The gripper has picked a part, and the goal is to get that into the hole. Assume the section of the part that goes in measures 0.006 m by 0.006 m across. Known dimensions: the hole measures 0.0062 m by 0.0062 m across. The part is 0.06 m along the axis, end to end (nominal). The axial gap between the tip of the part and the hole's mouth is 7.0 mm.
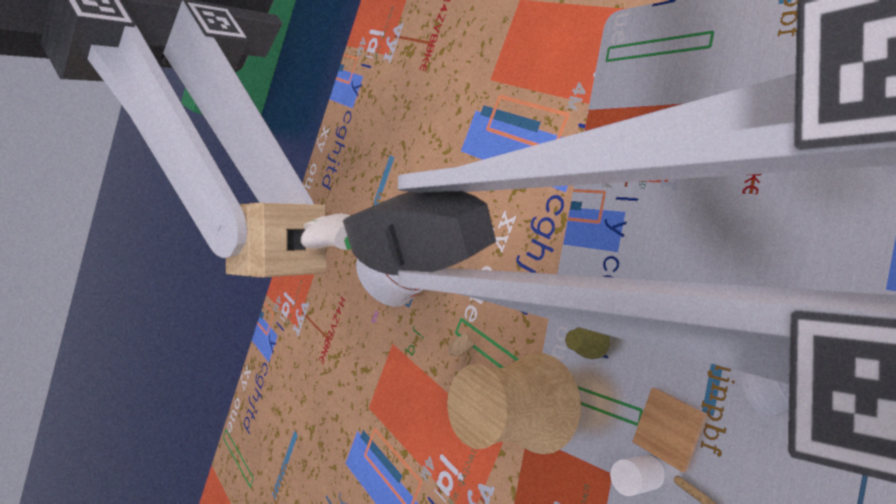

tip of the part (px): (315, 230)
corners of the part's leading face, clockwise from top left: (302, 224), (320, 216), (327, 237), (310, 244)
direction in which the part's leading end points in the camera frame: [-0.70, -0.03, 0.71]
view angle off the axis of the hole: 31°
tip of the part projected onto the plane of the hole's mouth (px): (301, 230)
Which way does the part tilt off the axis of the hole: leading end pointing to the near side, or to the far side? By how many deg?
far side, 1°
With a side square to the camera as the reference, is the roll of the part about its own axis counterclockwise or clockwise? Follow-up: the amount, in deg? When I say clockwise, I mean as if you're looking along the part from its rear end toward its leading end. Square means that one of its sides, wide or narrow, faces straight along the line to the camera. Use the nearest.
counterclockwise, 20°
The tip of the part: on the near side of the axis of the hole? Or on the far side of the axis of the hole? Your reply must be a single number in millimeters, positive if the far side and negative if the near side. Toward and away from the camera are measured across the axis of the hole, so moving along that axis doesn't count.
1.8
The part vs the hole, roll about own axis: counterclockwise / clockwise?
counterclockwise
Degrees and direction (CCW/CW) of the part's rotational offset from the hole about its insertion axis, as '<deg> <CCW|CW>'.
20 CCW
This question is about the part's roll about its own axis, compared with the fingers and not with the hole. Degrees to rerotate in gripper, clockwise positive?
+20°
